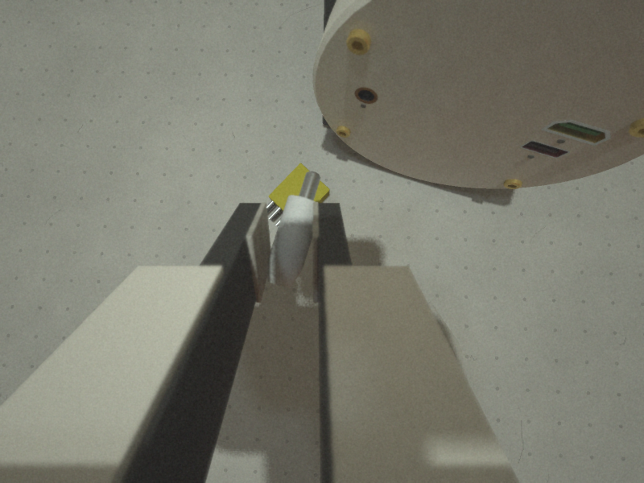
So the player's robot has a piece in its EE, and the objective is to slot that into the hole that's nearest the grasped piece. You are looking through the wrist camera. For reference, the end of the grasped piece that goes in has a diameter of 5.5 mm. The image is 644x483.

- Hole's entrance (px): [366, 95]
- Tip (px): [314, 173]
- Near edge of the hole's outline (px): [368, 90]
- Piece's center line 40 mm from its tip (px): [279, 281]
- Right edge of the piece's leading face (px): [319, 175]
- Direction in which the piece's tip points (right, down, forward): [0.29, -0.95, 0.11]
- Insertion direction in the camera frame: [0.32, -0.94, 0.09]
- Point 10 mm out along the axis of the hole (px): [357, 121]
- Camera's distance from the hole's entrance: 10.8 cm
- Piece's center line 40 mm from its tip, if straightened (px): [277, 280]
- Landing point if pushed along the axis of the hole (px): [340, 96]
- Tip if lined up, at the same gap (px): [339, 177]

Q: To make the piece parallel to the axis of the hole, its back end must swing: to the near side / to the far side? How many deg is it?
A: Far side, 2 deg

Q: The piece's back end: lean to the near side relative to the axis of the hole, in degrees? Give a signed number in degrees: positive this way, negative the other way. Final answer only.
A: 2

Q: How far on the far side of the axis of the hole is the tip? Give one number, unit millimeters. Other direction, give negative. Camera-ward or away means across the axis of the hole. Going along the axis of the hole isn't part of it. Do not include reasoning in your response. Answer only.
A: 5

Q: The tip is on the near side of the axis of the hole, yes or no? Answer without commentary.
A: No
